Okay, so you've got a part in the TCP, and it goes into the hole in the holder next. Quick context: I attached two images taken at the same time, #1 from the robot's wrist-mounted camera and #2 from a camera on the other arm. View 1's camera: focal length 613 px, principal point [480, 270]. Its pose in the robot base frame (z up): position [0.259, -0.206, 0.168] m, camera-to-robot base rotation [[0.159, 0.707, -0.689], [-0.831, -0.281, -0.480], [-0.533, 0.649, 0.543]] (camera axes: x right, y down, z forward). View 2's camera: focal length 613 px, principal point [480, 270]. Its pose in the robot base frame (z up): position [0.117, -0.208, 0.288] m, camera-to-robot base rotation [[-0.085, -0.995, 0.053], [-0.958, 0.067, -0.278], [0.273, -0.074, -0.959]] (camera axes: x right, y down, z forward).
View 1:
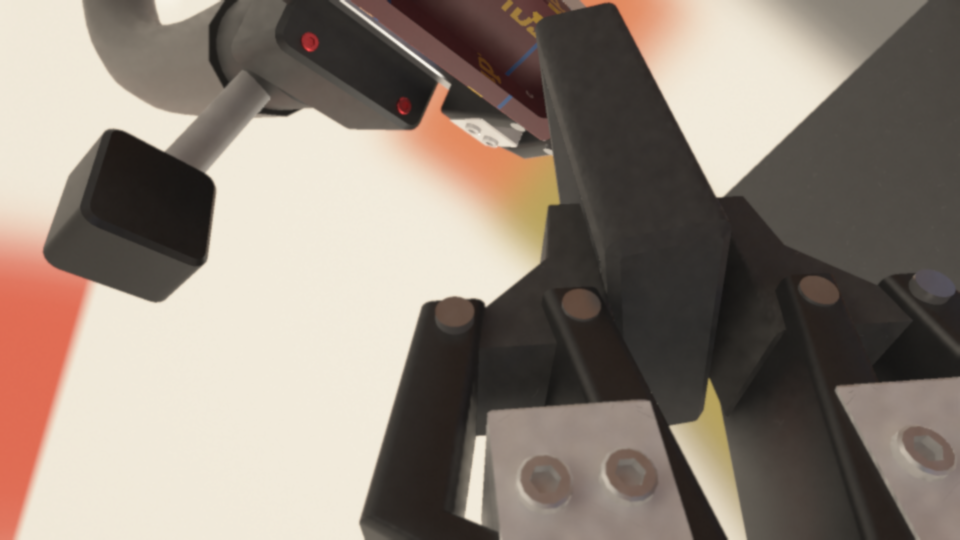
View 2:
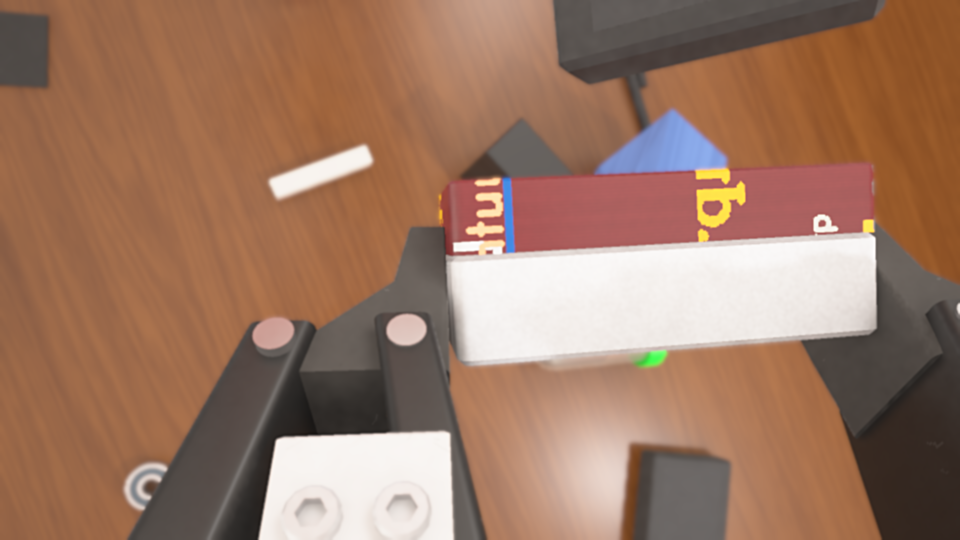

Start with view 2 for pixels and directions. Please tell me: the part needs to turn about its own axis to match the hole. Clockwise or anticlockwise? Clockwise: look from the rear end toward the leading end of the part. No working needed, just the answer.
Anticlockwise
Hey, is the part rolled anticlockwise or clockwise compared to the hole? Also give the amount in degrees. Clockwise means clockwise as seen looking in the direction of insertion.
36° clockwise
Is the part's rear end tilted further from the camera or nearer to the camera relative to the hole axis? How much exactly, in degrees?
1° further
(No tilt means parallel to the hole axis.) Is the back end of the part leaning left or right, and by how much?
Left, 3°
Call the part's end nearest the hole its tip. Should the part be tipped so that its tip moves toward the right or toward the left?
Its tip should move toward the left.
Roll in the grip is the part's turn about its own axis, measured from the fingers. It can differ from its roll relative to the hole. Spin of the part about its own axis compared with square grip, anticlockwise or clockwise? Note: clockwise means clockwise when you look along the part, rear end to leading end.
Anticlockwise
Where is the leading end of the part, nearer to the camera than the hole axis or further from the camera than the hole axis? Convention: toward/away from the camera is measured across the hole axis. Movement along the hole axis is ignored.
Further
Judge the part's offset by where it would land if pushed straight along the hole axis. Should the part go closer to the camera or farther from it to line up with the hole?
Closer
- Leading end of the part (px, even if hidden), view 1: [584, 120]
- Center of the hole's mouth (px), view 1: [495, 39]
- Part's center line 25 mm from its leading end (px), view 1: [613, 202]
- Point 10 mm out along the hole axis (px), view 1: [501, 65]
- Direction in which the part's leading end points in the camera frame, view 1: [-0.09, -0.74, 0.66]
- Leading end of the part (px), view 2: [710, 47]
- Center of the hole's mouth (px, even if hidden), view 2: [636, 180]
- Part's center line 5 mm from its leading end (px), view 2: [707, 17]
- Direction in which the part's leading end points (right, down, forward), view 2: [0.10, 0.99, 0.03]
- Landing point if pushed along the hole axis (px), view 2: [715, 179]
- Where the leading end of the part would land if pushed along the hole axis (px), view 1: [564, 61]
